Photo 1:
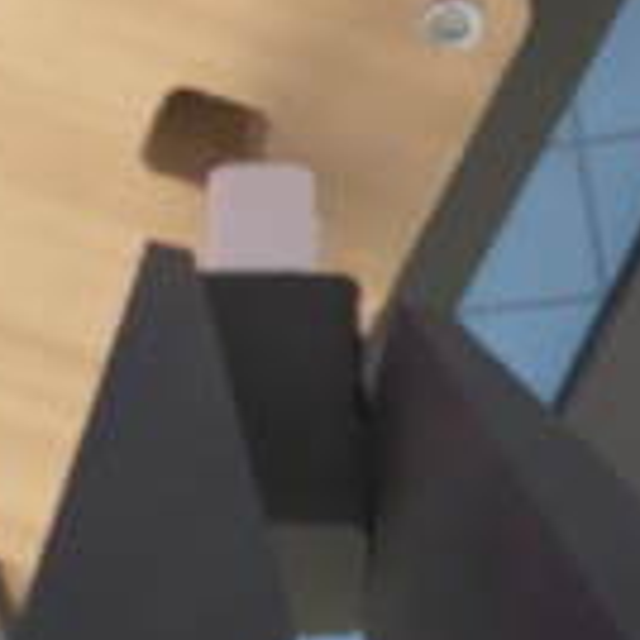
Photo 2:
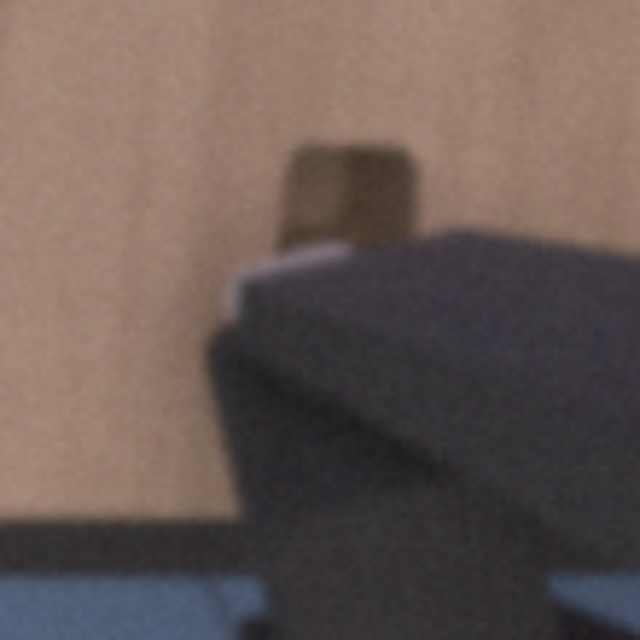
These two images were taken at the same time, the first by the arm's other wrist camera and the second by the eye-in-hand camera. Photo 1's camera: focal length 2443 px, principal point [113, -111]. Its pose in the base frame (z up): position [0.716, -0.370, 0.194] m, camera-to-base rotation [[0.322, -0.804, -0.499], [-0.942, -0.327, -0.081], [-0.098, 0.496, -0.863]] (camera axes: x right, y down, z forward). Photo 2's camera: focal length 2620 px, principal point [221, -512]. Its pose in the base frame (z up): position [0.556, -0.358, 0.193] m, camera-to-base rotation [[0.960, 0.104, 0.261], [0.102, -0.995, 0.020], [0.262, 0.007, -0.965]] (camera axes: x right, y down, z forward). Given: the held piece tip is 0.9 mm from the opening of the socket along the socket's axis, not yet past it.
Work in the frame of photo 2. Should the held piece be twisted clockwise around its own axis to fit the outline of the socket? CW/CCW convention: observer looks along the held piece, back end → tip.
yes

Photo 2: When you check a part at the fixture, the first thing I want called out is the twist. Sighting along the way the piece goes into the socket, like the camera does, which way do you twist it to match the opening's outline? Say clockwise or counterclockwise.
clockwise
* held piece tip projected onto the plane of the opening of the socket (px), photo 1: [261, 194]
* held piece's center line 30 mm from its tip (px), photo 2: [400, 567]

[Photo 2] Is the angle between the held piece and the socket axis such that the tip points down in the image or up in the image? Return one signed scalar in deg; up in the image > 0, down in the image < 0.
5

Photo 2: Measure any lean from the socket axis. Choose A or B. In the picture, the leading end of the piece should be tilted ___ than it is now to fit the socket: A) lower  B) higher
A
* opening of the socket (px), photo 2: [349, 217]
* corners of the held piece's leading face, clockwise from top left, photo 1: [211, 164], [312, 165], [309, 236], [211, 235]
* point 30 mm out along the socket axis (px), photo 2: [536, 384]
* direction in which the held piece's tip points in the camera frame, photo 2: [-0.14, -0.10, 0.99]
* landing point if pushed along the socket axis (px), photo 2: [295, 310]
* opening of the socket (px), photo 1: [205, 142]
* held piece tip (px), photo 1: [261, 200]

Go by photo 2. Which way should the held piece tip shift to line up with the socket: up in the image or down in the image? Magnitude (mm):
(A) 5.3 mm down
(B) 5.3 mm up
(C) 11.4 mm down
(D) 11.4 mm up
B

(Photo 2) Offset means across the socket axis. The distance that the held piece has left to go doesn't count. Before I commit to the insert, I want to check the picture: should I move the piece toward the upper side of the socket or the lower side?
Move it toward the upper side in the picture.
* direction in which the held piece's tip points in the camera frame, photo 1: [0.03, -0.62, 0.79]

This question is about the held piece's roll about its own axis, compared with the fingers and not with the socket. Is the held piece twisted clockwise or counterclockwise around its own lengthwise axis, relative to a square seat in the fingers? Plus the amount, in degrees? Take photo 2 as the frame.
counterclockwise, 13°
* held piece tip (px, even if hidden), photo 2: [299, 314]
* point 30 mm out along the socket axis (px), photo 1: [176, 408]
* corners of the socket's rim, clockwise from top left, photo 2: [289, 144], [423, 149], [409, 290], [274, 287]

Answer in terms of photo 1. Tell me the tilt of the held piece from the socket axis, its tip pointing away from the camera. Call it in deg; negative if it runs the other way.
-8
